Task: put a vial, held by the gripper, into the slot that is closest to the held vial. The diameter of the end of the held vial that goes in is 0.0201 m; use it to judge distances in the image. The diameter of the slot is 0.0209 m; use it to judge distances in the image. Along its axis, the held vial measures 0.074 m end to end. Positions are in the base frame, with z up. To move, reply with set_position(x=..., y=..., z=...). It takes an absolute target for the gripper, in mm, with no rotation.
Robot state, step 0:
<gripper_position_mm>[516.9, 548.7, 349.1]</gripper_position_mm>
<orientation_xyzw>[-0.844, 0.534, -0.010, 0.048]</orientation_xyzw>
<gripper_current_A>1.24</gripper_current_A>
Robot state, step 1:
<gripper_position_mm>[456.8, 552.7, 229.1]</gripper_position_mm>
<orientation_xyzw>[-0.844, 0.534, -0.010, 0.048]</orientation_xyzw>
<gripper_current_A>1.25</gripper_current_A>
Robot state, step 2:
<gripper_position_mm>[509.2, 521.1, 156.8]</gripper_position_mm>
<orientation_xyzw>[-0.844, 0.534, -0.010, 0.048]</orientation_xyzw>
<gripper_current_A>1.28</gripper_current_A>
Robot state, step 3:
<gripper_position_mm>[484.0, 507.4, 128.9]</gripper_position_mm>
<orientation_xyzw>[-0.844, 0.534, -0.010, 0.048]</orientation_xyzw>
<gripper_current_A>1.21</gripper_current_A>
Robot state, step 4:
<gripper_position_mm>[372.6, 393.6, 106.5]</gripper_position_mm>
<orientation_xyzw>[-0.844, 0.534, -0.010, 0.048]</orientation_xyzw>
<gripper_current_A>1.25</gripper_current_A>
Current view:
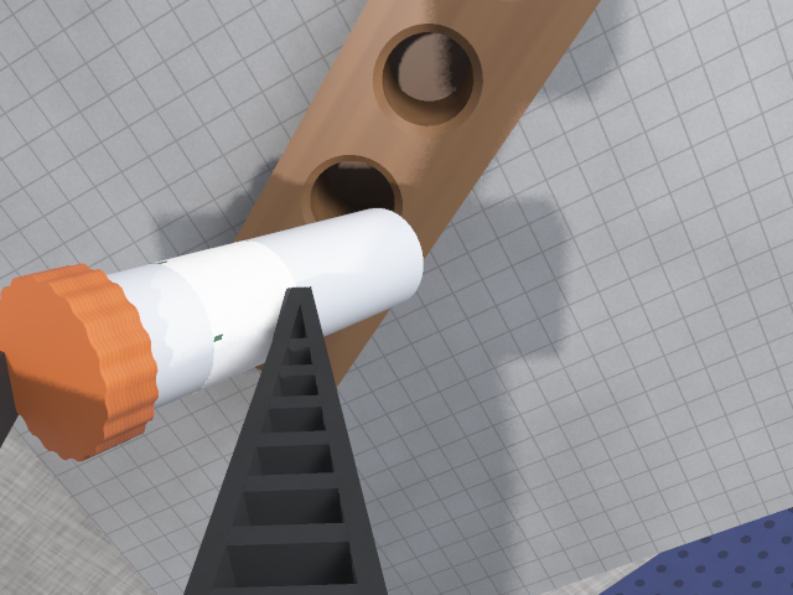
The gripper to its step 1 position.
set_position(x=456.8, y=552.7, z=229.1)

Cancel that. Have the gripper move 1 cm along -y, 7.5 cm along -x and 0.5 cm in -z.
set_position(x=297.6, y=383.6, z=101.5)
